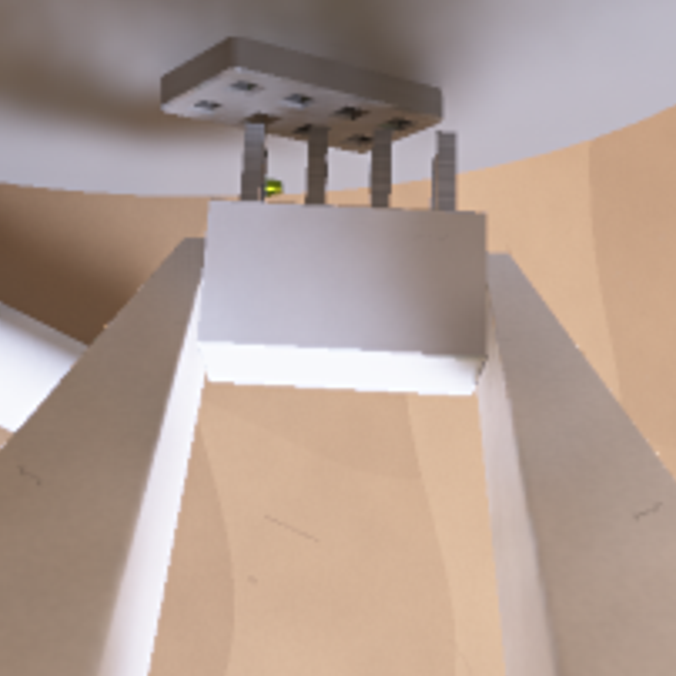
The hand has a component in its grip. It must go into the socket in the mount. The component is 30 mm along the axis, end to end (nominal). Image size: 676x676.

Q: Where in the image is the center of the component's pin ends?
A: [350, 144]
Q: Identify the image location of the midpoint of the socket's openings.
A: [304, 116]
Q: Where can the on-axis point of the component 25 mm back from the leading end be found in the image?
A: [341, 333]
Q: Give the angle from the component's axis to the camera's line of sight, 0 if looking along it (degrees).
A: 66°
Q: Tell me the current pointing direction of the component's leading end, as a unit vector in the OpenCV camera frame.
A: [0.06, -0.90, 0.42]
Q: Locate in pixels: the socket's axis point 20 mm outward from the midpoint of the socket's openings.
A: [308, 271]
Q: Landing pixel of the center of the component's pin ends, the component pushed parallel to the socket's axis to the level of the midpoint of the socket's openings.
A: [349, 125]
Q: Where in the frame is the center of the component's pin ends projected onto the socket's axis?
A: [305, 135]
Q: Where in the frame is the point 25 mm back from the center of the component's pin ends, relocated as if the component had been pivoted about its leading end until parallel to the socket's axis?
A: [356, 338]
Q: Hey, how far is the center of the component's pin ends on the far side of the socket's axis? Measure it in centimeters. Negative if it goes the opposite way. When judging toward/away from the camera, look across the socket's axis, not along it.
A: 0.4
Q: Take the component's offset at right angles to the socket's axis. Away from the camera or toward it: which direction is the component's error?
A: Away from the camera.
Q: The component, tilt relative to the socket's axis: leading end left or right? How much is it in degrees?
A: right, 4°
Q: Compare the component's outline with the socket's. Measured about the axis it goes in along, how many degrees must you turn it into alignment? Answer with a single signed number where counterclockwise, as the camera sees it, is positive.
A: -38 degrees
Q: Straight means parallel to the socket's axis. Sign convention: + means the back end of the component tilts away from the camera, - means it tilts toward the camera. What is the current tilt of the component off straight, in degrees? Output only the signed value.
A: -6
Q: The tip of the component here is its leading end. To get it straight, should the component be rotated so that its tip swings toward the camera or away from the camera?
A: Toward the camera
